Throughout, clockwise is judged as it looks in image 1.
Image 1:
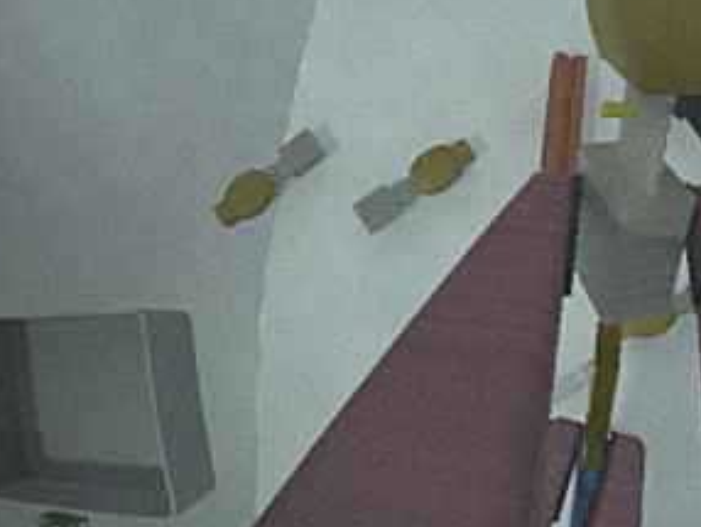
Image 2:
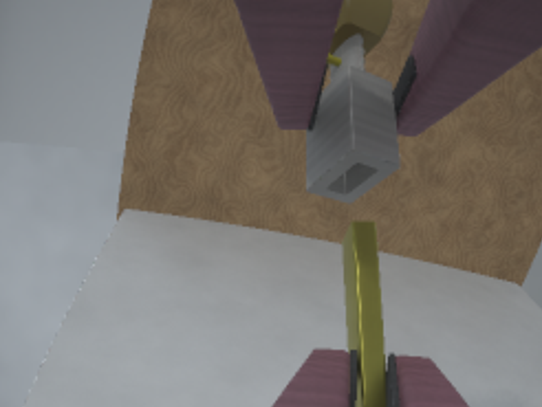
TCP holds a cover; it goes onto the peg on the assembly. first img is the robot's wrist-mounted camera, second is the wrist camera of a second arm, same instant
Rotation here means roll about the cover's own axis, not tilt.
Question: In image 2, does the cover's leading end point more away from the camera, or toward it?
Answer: toward

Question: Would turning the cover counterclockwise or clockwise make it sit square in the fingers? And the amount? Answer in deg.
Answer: 22 degrees clockwise
